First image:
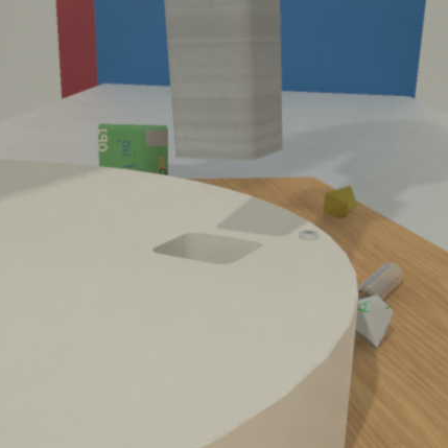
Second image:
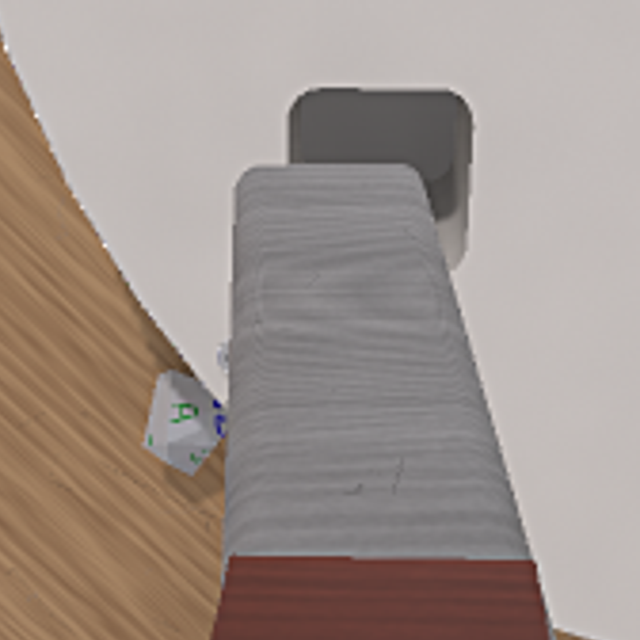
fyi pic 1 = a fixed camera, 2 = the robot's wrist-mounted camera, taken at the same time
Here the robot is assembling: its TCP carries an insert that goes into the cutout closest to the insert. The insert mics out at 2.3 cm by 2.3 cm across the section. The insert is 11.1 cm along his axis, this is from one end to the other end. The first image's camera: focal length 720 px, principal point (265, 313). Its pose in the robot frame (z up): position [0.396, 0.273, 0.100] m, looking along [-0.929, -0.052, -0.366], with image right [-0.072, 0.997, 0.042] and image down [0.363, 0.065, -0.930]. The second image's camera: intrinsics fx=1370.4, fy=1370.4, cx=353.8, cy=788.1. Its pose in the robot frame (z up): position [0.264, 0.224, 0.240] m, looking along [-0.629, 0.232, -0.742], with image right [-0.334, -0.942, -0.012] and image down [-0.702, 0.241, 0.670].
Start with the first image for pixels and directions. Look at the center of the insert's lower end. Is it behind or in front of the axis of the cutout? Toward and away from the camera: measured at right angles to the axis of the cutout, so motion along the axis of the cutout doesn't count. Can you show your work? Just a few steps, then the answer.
The first image: tip at (230, 152), cutout at (208, 247)
The second image: tip at (330, 261), cutout at (379, 187)
Let g be the gap along the axis, d the offset away from the first image's camera, and s the offset to the right in the first image
s ≈ 5.5 mm
In the first image it looks 25.1 mm out along the axis: 0.96 g + 0.28 d = 25.1
In the second image it looks 8.4 mm out along the axis: 0.32 g + 0.85 d + 0.41 s = 8.4
Solving: g = 27.0 mm, d = -2.9 mm
Answer: In front
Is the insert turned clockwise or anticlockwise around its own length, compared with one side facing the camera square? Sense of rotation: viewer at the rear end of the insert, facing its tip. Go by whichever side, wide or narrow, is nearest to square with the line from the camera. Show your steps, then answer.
Across its tip, its midline runs from (192, 151) to (269, 154)
Square to the camera, that would run from (186, 154) to (273, 151)
So it's rolled about 27° clockwise
Answer: Clockwise
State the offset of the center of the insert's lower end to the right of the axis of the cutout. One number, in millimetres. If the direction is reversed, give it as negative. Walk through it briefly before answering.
Tip at (230, 152), cutout at (208, 247)
Gap along the axis ≈ 27.0 mm
Pushed straight in, it lands at (227, 250)
Its miss has a component of 19.5 px to the right
Scale that way ≈ 3.57 px/mm
Offset = 19.5 / 3.57 = 5.5 mm
Answer: 5.5
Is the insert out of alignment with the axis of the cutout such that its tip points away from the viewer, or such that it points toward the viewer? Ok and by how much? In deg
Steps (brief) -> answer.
If it were straight, the insert would be seen about 81° from end-on
It's seen about 82° from end-on
Its rear end leans 82 - 81 = 1° away from the viewer, so its tip points toward the viewer
Answer: 1 deg toward
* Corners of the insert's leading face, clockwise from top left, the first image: (170, 157), (212, 145), (286, 148), (251, 161)
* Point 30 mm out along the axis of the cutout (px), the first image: (209, 138)
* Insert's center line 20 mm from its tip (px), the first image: (226, 73)
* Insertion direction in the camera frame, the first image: [-0.04, 0.93, 0.37]
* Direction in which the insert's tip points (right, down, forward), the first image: [0.03, 0.93, 0.36]
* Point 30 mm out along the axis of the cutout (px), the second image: (379, 271)
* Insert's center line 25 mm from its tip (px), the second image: (339, 343)
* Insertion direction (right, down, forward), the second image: [0.01, -0.67, 0.74]
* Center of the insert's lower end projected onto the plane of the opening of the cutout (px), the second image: (335, 186)
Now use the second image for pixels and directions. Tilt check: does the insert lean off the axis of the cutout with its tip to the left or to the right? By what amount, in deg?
4 deg left
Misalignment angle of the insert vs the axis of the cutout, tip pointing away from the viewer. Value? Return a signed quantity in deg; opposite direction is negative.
1
